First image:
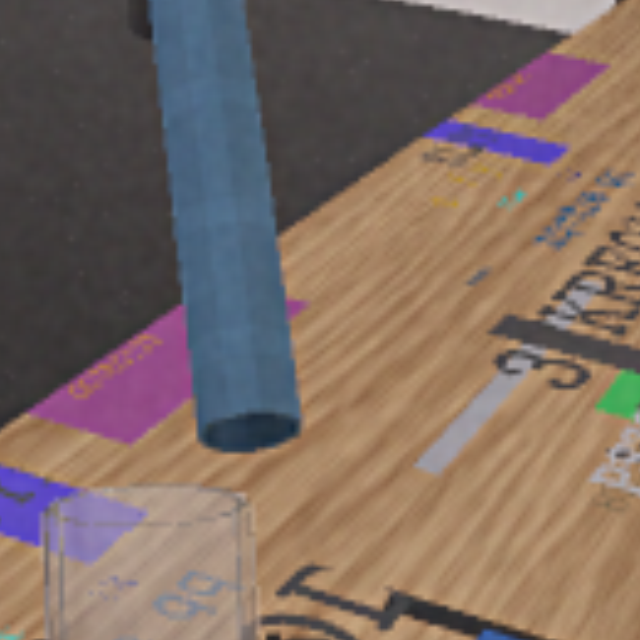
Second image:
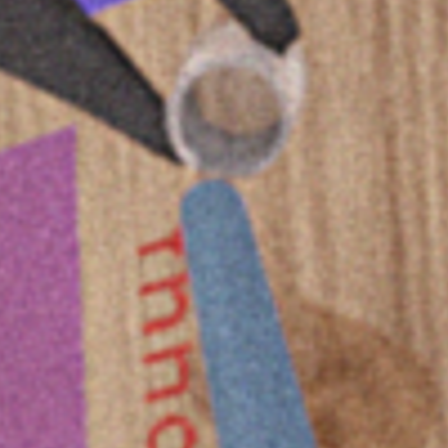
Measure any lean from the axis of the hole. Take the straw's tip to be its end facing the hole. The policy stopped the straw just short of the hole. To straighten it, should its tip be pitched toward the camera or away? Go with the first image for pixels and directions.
Its tip should be pitched away from the camera.

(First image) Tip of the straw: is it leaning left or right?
Right.

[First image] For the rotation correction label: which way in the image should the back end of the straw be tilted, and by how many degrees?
Right, 3°

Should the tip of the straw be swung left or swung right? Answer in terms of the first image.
It should be swung left.

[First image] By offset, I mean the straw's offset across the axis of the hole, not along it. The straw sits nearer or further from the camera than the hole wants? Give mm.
Further, 7 mm.

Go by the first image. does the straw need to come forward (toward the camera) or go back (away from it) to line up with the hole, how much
forward, 7 mm

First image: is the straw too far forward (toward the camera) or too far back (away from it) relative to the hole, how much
too far back, 7 mm

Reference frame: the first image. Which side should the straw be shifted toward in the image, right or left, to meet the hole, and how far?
Left, 9 mm

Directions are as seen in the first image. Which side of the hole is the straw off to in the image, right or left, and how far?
Right, 9 mm
